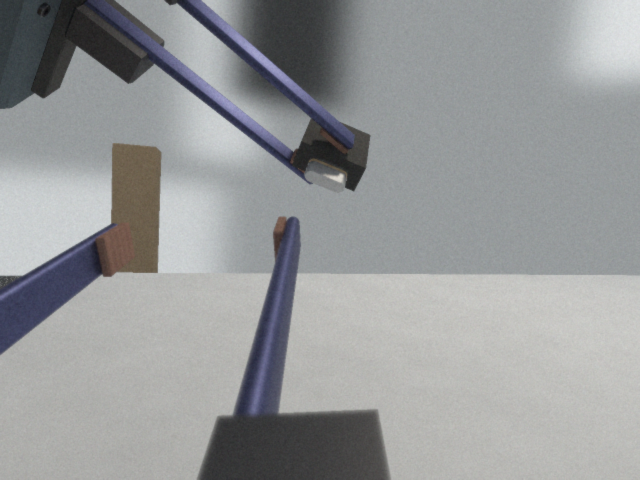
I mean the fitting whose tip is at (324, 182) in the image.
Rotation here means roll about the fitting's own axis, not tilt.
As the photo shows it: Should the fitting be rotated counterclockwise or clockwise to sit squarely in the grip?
Clockwise

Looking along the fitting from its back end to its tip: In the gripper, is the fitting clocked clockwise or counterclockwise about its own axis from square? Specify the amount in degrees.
Clockwise, 20°

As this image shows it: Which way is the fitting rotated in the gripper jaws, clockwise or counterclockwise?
Counterclockwise
